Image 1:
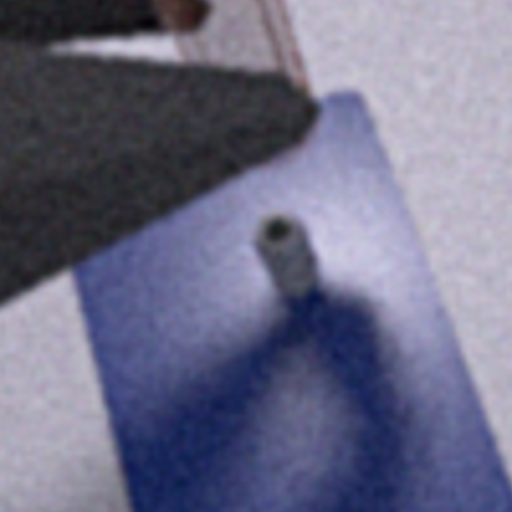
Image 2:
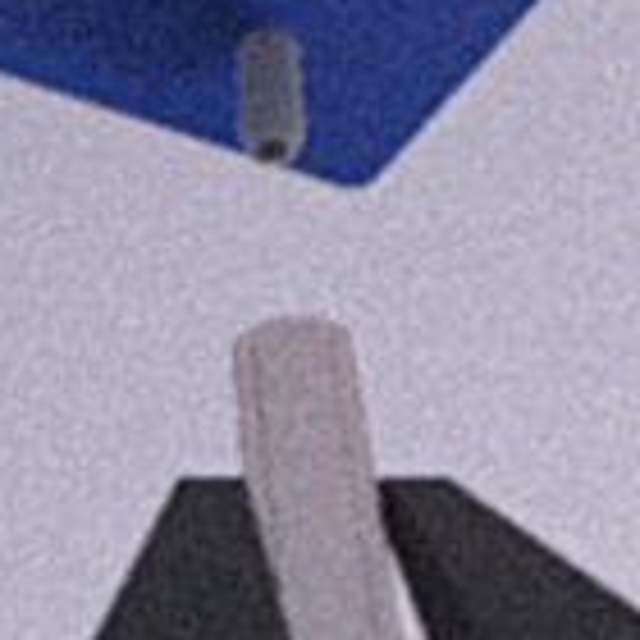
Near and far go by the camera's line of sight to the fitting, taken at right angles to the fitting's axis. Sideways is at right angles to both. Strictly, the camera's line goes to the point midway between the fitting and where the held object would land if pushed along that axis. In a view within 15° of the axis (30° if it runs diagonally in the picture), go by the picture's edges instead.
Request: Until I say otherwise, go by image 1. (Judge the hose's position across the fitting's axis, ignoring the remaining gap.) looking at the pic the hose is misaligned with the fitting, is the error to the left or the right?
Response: to the right
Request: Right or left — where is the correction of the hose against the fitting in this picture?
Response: Left
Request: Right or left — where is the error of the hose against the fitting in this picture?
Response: Right
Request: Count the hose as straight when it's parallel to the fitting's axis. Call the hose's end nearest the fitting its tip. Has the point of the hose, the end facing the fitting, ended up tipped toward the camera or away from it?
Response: Toward the camera
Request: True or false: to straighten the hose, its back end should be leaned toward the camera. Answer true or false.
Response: true
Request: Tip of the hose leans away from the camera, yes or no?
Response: No
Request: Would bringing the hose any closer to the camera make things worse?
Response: No
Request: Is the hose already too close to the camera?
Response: No
